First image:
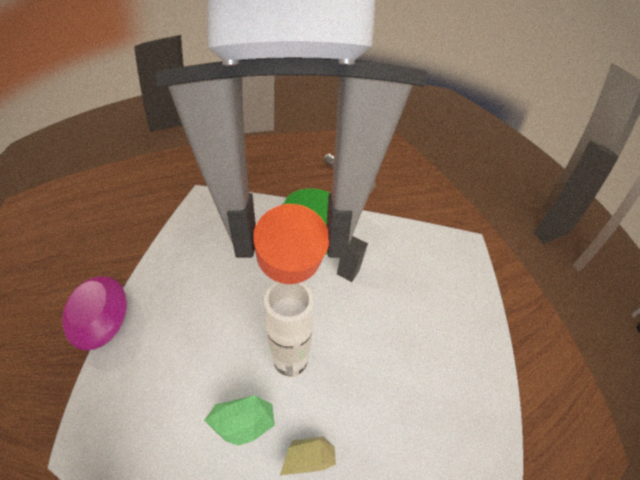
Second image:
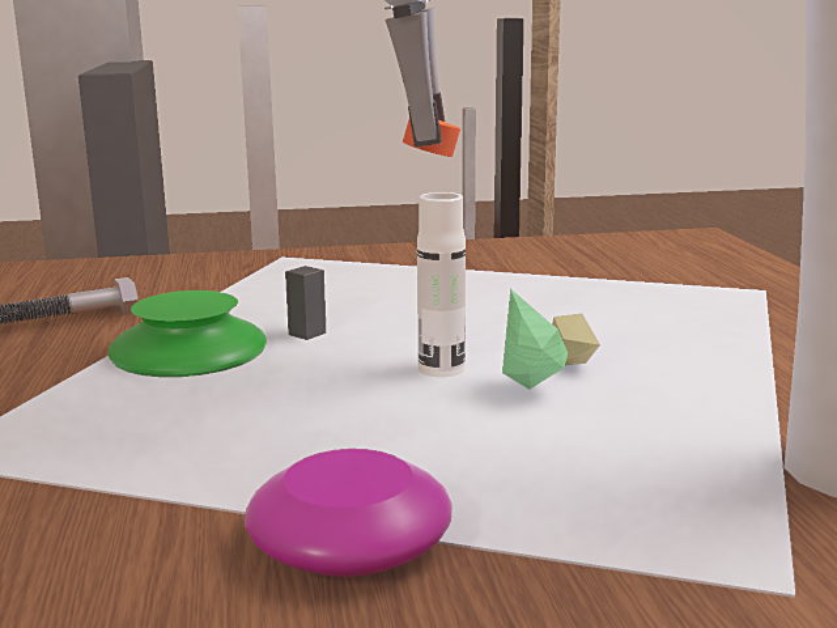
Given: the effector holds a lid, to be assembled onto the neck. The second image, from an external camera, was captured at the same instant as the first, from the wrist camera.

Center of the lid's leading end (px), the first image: (289, 252)
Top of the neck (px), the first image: (288, 298)
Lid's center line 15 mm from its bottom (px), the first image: (291, 238)
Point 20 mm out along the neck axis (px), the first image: (288, 277)
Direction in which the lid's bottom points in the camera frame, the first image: [-0.16, 0.45, 0.88]
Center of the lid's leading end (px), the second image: (427, 149)
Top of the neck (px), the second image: (441, 196)
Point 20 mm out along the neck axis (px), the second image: (441, 163)
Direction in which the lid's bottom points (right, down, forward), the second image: [-0.28, 0.93, 0.25]
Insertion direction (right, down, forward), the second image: [0.01, 0.95, 0.30]
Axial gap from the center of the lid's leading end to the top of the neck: 28.4 mm
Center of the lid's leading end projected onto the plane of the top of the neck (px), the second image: (427, 196)
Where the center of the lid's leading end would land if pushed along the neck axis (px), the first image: (289, 286)
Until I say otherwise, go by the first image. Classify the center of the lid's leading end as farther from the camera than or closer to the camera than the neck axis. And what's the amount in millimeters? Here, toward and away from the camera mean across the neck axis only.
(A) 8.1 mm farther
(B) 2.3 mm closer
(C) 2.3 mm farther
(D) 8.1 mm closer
A
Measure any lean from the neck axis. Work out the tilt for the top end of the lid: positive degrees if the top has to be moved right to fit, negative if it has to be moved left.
-3°
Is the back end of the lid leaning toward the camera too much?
Yes
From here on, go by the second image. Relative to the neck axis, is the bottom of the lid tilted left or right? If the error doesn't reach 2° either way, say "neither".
Left
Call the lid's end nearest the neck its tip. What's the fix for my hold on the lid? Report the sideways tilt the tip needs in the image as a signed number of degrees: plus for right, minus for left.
17°
